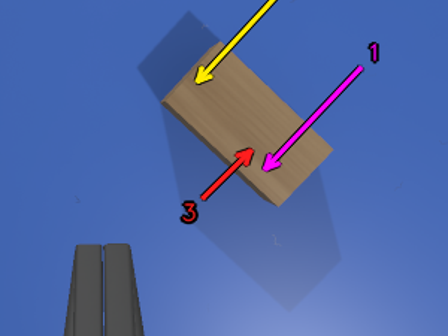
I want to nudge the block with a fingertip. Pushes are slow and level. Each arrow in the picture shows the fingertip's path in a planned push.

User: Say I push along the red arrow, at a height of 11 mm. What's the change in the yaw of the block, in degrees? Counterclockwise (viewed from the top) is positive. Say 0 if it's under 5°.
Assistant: 23
